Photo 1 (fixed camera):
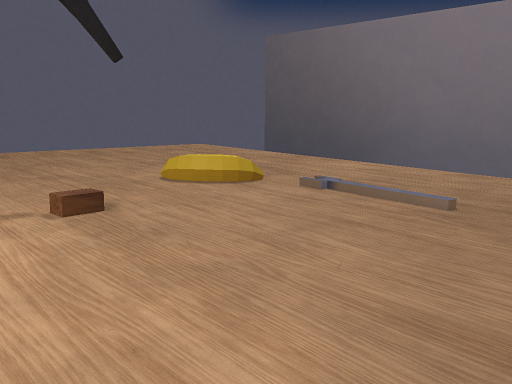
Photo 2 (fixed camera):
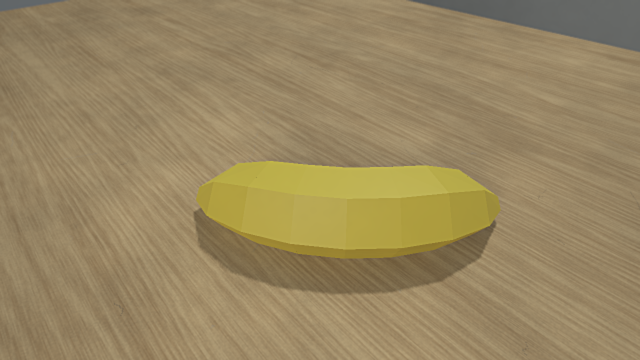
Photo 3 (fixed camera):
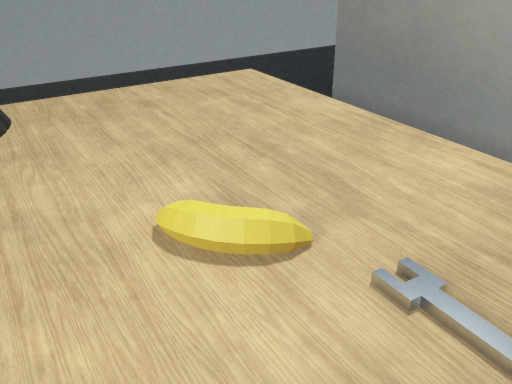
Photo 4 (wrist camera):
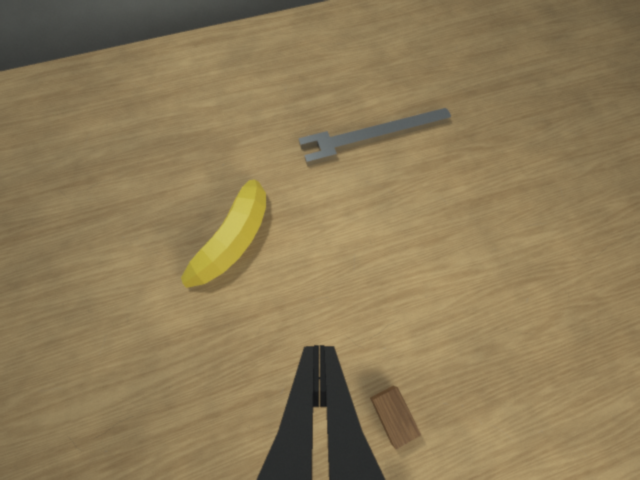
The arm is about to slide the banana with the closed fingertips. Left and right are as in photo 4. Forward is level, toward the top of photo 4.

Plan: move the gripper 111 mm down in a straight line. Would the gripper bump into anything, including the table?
No
